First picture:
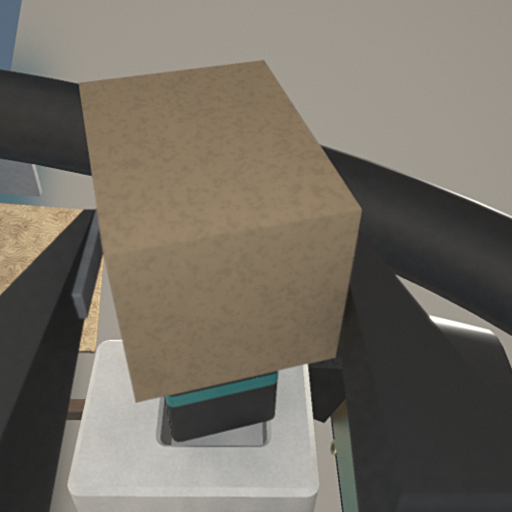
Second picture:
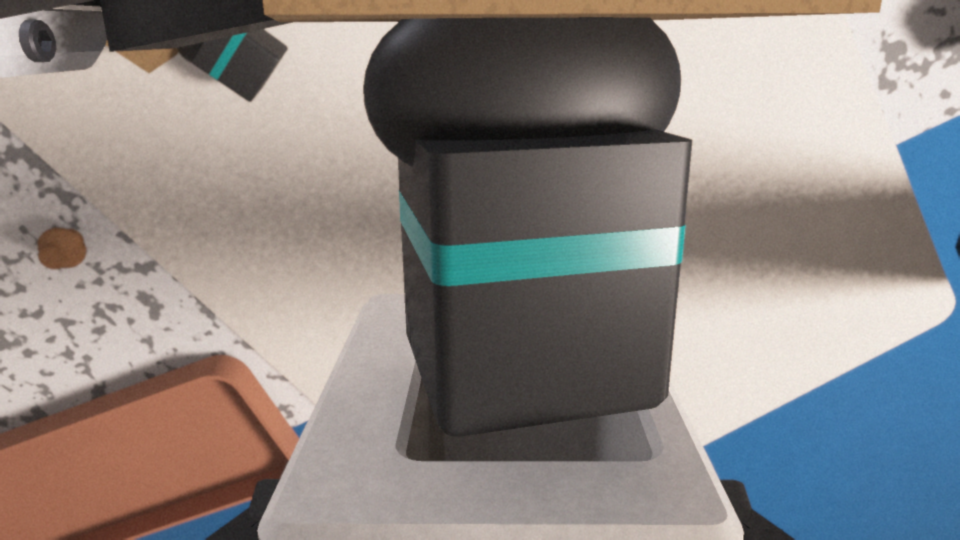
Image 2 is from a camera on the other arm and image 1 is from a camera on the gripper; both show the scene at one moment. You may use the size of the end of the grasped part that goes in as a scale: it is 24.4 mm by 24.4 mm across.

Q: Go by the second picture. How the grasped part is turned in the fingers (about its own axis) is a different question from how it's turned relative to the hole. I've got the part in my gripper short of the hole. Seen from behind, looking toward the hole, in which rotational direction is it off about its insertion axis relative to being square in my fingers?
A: Counter-clockwise

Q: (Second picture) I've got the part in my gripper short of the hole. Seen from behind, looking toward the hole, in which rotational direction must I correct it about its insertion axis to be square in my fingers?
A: Clockwise

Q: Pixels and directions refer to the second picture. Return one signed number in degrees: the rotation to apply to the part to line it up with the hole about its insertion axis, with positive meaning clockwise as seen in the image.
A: 15

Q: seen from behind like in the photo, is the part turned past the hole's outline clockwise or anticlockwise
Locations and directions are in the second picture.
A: anticlockwise

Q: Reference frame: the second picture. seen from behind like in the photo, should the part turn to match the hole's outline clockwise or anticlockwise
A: clockwise
